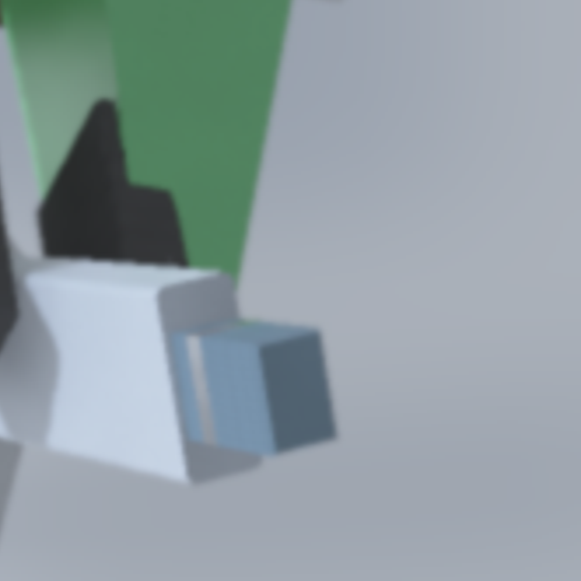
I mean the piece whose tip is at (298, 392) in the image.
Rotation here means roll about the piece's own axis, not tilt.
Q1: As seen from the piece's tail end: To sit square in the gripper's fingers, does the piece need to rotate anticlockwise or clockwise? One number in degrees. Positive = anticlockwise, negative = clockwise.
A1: +20.0
